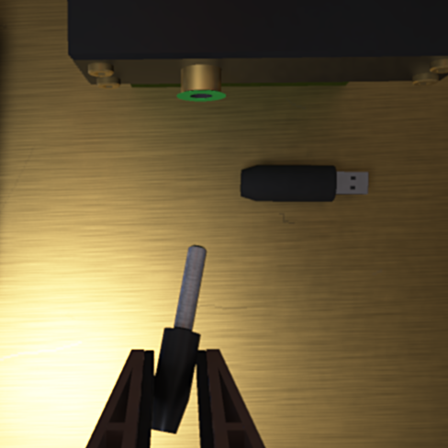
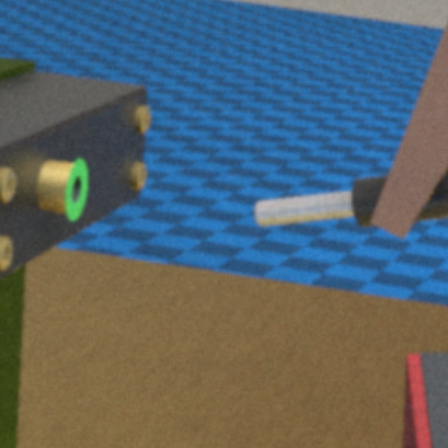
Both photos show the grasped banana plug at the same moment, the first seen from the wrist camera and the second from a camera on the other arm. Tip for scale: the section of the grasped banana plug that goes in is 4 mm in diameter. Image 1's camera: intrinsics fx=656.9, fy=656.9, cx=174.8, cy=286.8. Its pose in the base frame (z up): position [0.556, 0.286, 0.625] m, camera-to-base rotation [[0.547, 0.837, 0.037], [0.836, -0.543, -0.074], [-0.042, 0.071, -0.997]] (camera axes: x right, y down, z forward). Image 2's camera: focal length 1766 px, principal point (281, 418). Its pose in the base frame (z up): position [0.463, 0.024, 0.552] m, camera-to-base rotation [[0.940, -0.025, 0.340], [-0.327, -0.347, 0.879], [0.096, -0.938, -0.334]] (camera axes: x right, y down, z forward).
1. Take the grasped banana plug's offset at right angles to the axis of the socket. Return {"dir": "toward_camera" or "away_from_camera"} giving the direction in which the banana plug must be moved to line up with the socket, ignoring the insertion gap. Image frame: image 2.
{"dir": "away_from_camera"}

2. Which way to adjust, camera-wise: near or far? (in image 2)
Far.

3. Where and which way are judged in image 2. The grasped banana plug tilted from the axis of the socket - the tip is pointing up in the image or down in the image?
Down

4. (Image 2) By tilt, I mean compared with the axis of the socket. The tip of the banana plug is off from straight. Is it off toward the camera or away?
away

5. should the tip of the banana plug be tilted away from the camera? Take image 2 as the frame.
no
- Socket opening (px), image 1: (201, 95)
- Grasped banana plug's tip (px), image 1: (198, 246)
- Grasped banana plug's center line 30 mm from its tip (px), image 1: (171, 390)
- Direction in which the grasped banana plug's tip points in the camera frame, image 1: [0.18, -0.96, 0.20]
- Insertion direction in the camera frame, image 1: [0.00, -1.00, -0.07]
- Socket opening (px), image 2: (76, 189)
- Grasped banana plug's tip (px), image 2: (257, 214)
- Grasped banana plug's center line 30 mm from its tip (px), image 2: (433, 194)
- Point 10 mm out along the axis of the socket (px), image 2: (134, 198)
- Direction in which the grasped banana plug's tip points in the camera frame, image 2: [-0.90, 0.05, 0.44]
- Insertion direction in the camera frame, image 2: [-0.97, -0.17, 0.20]
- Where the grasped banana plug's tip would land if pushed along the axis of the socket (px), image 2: (75, 186)
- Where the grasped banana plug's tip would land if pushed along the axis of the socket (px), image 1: (198, 95)

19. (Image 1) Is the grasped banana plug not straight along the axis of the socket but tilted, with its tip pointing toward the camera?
No

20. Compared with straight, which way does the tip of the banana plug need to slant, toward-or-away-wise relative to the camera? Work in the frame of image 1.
Toward the camera
